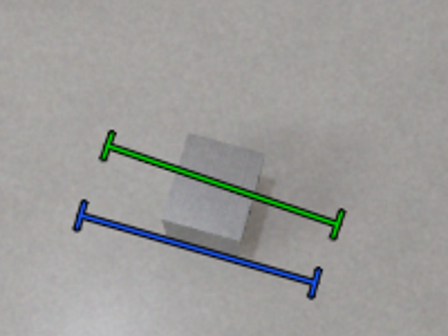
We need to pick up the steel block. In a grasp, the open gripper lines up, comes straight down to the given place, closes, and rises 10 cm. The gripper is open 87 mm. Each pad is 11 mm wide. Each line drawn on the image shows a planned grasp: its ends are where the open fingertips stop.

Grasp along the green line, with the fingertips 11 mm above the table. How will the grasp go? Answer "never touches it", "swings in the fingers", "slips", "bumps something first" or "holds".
holds
